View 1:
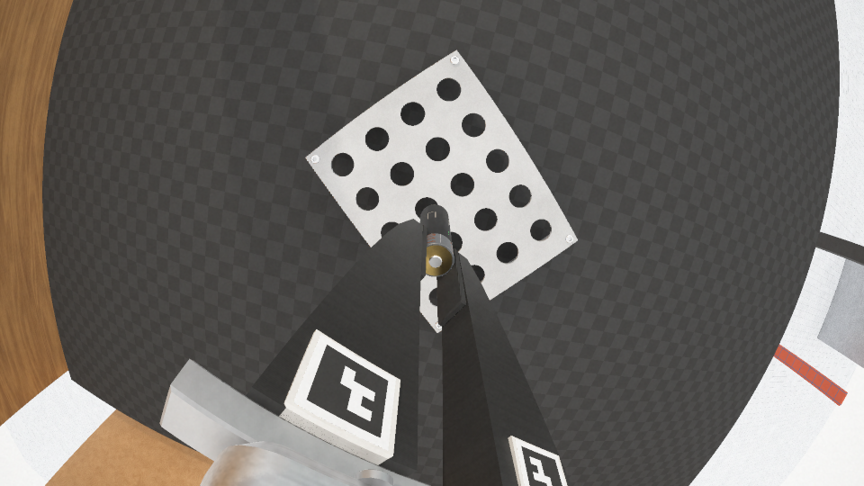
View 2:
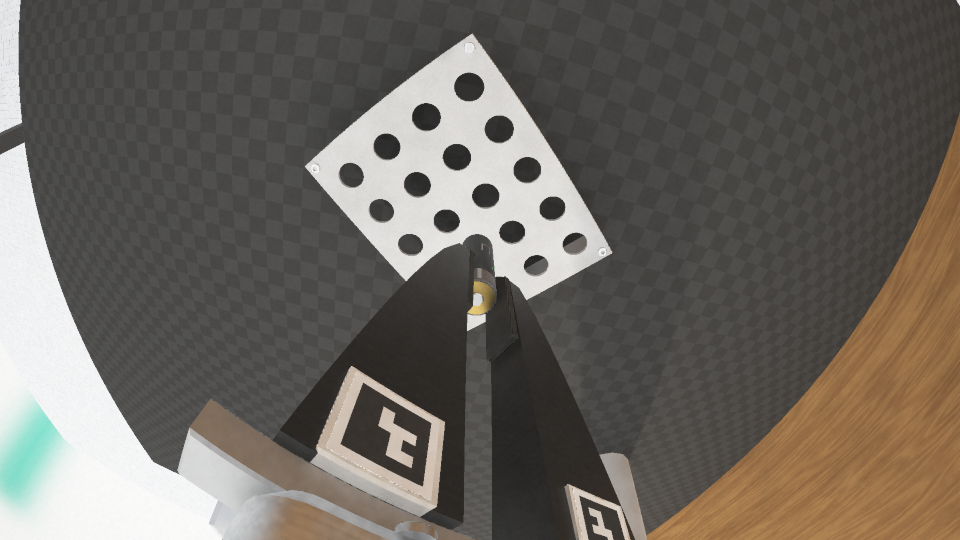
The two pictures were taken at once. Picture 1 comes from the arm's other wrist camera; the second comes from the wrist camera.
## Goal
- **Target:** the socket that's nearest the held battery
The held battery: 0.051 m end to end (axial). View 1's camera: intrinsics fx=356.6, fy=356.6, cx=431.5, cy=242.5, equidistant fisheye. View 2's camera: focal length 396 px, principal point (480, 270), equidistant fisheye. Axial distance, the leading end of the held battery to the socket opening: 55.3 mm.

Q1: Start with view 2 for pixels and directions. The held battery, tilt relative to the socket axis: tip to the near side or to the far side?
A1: Far side

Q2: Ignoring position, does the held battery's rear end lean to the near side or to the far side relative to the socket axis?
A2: Near side

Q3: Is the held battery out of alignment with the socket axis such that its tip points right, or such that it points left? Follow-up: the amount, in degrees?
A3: Left, 1°

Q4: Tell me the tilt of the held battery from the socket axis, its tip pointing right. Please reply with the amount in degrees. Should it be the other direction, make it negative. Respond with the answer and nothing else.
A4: -1

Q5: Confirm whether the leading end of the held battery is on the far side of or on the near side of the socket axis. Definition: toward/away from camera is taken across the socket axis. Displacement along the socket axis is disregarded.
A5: Far side

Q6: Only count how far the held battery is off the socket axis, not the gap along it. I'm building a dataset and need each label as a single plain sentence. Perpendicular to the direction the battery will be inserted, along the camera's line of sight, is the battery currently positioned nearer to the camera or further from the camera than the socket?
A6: It is positioned further from the camera.
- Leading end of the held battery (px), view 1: (434, 217)
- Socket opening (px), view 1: (426, 209)
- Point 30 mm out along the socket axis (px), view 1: (427, 217)
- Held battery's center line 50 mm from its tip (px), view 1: (435, 260)
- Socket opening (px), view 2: (485, 196)
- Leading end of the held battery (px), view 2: (477, 248)
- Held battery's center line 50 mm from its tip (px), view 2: (476, 298)
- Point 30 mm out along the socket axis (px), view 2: (485, 217)
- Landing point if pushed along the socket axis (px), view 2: (479, 203)
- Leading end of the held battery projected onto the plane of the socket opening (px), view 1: (432, 202)

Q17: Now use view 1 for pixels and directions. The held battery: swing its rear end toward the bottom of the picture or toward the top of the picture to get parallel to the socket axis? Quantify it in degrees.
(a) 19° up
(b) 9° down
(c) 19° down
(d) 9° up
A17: d
